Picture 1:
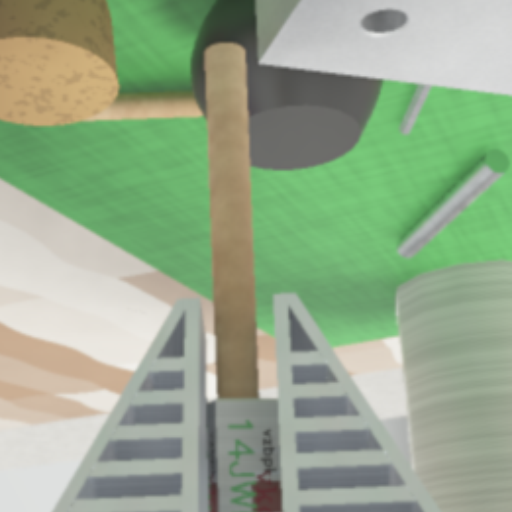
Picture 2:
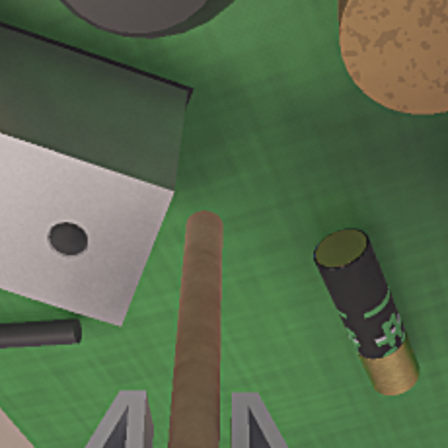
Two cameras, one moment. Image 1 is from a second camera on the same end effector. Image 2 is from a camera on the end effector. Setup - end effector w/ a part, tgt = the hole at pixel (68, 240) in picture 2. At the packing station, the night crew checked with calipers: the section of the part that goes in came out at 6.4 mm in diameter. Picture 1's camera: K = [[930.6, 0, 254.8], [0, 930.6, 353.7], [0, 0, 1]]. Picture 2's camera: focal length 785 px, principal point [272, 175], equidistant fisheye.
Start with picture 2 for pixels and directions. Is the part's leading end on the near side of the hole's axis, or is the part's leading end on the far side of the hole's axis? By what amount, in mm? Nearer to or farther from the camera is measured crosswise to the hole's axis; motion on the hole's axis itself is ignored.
near side, 9.4 mm

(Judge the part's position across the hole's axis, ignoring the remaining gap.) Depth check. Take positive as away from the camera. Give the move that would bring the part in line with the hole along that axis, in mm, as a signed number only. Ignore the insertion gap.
+9.4

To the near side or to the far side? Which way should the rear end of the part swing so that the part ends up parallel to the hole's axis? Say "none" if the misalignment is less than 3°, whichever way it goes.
none

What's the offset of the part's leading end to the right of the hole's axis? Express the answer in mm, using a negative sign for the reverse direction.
23.3

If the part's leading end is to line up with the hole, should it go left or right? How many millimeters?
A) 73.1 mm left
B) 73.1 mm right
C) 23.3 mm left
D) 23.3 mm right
C
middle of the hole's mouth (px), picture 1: [384, 23]
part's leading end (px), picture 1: [225, 53]
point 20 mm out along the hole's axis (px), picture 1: [392, 146]
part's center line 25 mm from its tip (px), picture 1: [230, 203]
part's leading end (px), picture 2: [204, 226]
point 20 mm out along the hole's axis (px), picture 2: [46, 310]
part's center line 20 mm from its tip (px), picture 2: [200, 297]
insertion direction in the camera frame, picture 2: [-0.04, -0.49, 0.87]
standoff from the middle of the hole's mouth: 1.2 mm
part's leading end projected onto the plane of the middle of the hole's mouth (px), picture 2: [204, 222]
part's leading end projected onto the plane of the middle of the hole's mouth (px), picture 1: [224, 46]
